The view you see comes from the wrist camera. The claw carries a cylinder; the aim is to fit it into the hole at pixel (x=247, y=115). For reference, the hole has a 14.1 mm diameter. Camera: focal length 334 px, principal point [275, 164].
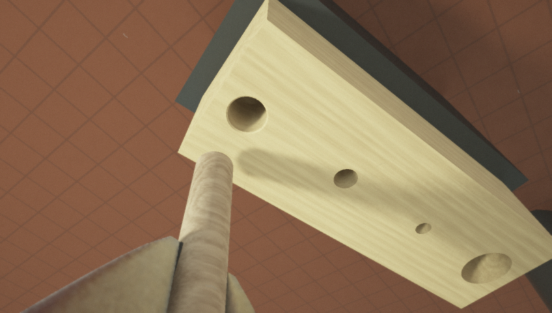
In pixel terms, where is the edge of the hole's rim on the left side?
[227, 111]
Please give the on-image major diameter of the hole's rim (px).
40
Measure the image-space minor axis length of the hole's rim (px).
35
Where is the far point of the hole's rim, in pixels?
[243, 132]
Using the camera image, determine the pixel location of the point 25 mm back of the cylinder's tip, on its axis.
[208, 210]
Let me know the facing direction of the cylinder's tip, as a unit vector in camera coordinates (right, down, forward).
[-0.07, -0.55, 0.83]
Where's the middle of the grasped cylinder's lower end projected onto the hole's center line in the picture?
[245, 126]
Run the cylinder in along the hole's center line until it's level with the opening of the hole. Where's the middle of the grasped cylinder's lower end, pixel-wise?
[218, 151]
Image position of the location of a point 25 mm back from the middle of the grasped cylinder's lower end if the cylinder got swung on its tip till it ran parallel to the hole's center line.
[202, 211]
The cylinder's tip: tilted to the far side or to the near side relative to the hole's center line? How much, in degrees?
2° to the far side
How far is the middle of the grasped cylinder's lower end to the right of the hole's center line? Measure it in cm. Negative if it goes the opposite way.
-0.75
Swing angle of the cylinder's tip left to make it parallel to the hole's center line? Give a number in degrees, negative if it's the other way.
-4
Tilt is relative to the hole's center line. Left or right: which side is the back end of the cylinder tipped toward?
Right
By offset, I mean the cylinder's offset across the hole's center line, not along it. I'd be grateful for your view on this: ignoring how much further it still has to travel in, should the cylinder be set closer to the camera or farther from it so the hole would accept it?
closer
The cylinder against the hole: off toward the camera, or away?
away
